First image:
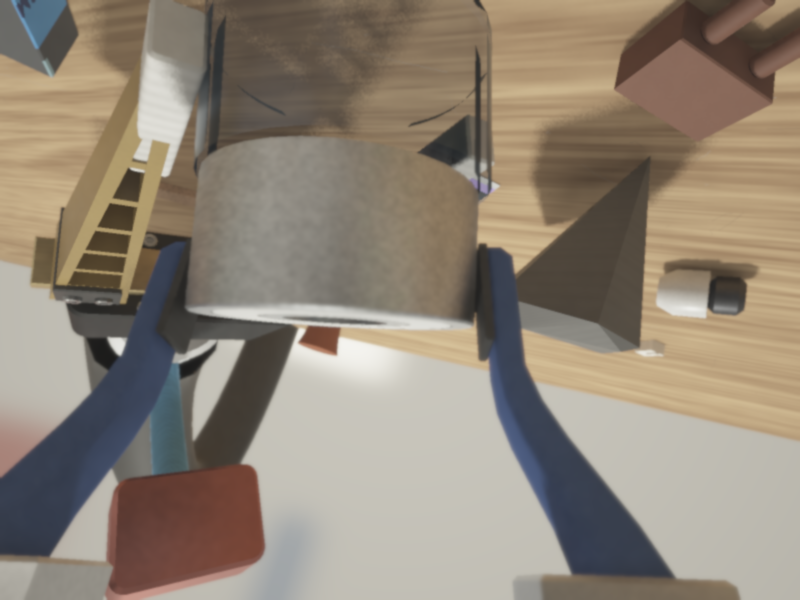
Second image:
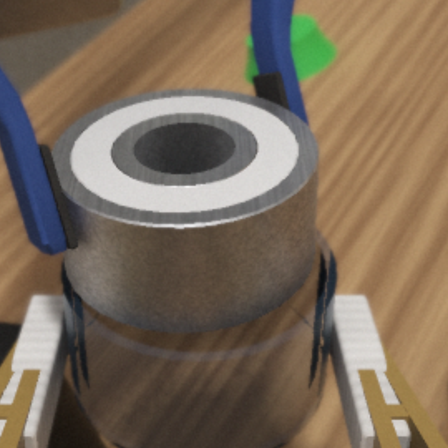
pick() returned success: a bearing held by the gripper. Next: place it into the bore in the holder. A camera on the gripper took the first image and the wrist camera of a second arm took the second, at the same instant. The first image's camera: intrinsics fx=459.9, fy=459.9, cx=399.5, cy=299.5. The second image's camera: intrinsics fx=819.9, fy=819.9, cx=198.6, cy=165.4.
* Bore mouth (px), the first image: (348, 191)
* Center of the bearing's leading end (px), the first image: (343, 198)
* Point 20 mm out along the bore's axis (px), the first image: (343, 320)
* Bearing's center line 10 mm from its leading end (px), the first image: (339, 264)
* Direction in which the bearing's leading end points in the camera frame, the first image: [0.05, -0.99, 0.11]
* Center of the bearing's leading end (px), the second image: (189, 246)
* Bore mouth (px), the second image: (199, 261)
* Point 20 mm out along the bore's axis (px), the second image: (199, 153)
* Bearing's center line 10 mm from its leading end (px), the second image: (186, 194)
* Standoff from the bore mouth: 2 mm
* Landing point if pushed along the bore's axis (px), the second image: (189, 255)
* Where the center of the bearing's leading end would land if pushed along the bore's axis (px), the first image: (344, 186)

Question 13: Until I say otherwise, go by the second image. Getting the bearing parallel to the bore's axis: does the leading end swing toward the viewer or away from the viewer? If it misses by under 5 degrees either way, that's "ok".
ok

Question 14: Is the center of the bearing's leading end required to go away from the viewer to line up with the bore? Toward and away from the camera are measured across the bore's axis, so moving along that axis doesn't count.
No

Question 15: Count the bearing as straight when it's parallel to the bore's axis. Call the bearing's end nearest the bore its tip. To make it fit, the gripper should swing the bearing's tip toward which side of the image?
Left

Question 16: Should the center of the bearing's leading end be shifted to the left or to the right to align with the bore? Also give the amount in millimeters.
2 mm right

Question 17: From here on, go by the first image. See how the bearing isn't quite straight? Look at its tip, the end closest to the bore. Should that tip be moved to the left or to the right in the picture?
Left

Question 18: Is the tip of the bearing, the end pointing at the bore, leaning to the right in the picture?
Yes
